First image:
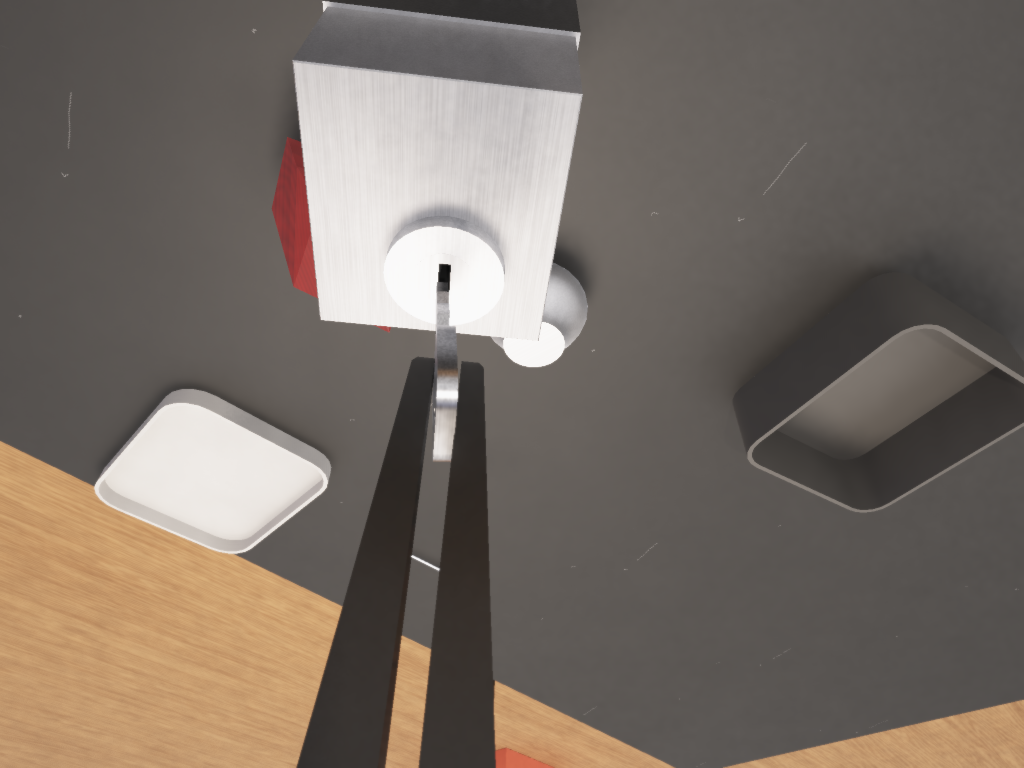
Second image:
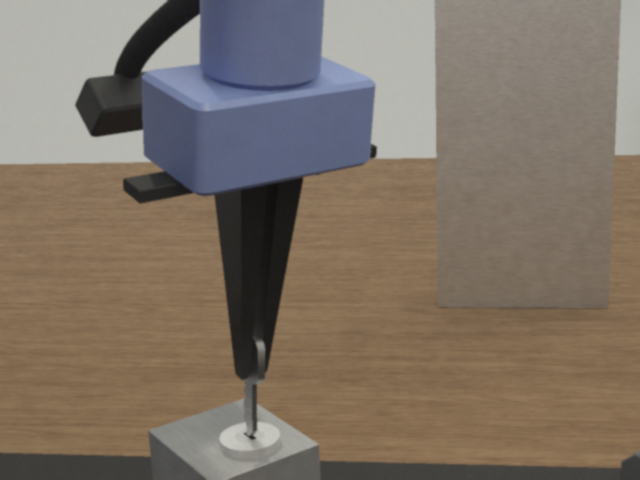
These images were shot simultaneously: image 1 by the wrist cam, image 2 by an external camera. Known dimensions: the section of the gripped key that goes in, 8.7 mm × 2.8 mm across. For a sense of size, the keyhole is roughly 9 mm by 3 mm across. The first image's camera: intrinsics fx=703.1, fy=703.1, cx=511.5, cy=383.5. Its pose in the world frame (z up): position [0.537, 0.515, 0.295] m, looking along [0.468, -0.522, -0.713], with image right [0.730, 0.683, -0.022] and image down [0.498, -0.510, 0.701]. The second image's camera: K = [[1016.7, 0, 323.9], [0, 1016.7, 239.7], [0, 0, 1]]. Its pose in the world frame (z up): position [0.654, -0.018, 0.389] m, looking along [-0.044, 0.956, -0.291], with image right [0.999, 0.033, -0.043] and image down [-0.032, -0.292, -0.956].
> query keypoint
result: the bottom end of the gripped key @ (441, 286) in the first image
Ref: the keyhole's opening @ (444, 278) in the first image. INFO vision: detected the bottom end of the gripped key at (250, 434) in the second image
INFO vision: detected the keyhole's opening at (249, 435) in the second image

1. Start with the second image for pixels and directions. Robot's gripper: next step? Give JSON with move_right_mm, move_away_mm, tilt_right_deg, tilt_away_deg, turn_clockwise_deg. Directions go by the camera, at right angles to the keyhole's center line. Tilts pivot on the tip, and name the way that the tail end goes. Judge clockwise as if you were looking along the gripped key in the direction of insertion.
{"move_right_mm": -0.4, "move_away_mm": 1.4, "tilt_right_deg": -3, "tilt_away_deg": -6, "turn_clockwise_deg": -1}
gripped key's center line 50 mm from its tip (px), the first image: (444, 431)
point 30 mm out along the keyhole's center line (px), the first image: (431, 362)
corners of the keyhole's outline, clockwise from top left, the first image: (438, 263), (451, 264), (449, 294), (437, 292)
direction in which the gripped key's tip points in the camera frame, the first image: [-0.09, -0.66, 0.75]
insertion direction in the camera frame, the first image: [0.02, -0.70, 0.71]
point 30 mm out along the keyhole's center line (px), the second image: (245, 379)
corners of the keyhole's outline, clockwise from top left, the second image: (242, 433), (247, 431), (257, 438), (251, 440)
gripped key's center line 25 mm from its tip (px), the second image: (249, 385)
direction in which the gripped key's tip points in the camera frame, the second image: [0.00, 0.98, 0.18]
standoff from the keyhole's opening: 0.001 m
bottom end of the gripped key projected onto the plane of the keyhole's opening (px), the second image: (250, 437)
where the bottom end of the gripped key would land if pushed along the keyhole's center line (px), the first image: (442, 283)
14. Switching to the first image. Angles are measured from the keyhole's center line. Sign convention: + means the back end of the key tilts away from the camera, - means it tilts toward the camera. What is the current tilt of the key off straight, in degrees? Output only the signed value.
-4
